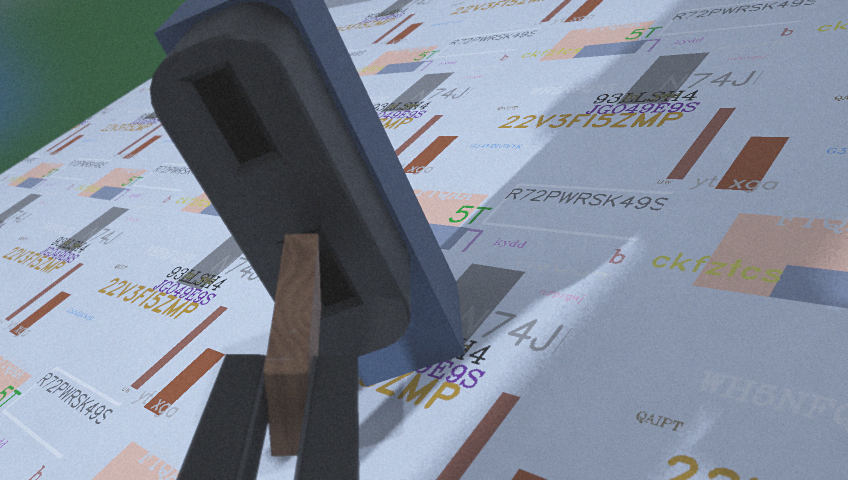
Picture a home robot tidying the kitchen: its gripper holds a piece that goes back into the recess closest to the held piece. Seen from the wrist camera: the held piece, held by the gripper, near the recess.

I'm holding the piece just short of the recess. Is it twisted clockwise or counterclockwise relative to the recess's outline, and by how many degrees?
Clockwise, 24.3 degrees.

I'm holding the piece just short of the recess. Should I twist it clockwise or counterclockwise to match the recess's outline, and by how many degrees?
Counterclockwise, 24.3 degrees.

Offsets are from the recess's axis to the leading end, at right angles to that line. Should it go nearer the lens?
No

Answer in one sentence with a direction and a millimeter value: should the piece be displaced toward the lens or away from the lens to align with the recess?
It should be displaced 6.6 mm away from the lens.

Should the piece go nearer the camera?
No

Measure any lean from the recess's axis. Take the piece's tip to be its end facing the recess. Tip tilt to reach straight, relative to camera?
2.0° toward the camera.

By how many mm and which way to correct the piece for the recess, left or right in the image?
4.2 mm right

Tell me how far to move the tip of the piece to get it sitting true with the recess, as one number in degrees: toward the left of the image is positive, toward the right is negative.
-2.8°

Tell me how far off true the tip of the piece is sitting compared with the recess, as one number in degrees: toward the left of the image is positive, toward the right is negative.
2.8°
